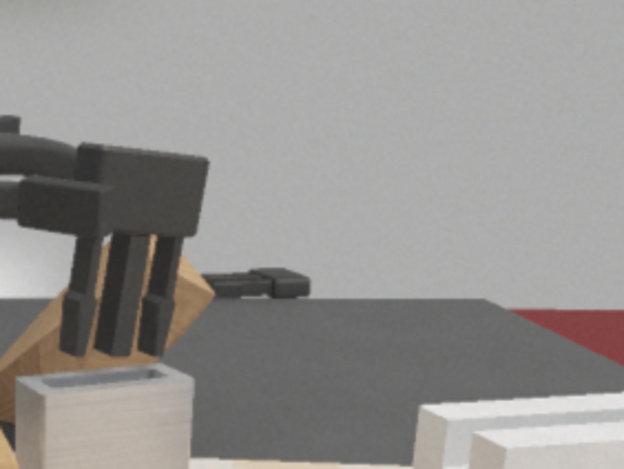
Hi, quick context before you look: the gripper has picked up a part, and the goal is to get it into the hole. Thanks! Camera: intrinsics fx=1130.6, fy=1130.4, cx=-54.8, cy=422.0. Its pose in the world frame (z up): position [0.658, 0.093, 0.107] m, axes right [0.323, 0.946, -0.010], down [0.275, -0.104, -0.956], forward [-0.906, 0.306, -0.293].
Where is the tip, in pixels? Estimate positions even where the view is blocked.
(111, 353)

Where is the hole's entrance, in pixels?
(104, 378)

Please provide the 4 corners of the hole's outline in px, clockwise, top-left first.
(37, 380), (153, 368), (171, 376), (52, 388)

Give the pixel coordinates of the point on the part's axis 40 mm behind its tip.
(139, 187)

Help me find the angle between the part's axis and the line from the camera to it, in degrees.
79 degrees

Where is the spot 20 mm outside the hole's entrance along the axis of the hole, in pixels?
(107, 296)

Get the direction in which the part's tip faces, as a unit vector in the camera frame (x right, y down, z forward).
[-0.12, 0.96, 0.27]

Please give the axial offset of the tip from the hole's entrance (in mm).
5 mm

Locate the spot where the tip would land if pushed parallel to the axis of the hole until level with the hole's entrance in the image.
(110, 372)

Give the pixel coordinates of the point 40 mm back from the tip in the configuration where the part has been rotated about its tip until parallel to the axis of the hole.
(117, 186)

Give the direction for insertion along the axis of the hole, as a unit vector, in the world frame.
[0.00, 0.00, -1.00]

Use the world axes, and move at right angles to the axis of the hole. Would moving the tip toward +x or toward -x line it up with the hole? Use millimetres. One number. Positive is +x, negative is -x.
5

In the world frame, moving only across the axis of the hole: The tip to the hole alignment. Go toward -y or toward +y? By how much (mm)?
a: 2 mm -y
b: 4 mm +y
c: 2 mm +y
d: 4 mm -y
d

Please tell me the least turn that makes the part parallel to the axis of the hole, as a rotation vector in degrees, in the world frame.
[8, -1, 0]

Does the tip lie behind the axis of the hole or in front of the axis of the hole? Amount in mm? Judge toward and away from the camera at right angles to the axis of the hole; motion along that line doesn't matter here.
behind, 6 mm

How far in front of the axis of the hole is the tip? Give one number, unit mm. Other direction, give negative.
-6

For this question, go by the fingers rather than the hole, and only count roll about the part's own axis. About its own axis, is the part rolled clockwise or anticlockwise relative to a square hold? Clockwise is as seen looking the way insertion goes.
clockwise

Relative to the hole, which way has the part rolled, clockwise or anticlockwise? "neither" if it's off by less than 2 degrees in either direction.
anticlockwise

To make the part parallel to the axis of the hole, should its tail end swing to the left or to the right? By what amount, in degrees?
left, 7 degrees

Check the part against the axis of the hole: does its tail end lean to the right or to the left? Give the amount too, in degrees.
right, 7 degrees

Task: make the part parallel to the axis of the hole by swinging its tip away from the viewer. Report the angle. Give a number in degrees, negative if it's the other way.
2
